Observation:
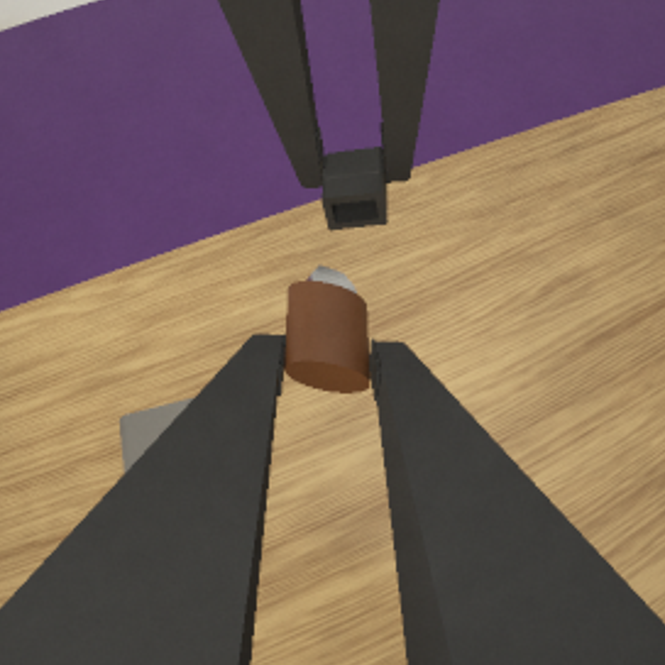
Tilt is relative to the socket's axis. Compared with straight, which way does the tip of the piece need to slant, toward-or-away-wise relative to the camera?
Away from the camera
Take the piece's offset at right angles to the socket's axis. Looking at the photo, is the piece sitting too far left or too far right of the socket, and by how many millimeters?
Too far left, 6 mm
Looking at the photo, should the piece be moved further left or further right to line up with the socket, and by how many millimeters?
Further right, 6 mm
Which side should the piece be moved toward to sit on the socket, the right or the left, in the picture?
right
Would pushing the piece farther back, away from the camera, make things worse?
No
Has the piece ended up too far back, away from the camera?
No
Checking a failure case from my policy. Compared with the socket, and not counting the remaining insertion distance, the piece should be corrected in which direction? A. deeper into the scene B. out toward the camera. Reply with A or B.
A
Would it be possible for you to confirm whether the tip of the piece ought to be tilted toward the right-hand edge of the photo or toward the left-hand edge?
It ought to be tilted toward the right-hand edge.
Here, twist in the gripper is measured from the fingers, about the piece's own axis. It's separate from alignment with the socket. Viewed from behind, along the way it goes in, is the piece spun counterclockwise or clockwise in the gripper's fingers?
clockwise
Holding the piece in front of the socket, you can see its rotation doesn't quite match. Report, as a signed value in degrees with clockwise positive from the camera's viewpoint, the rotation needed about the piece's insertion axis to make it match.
-40 degrees
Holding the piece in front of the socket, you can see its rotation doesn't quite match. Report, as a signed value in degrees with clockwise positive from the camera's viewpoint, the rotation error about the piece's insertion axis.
+40 degrees
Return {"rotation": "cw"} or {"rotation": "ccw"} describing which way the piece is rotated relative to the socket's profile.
{"rotation": "cw"}
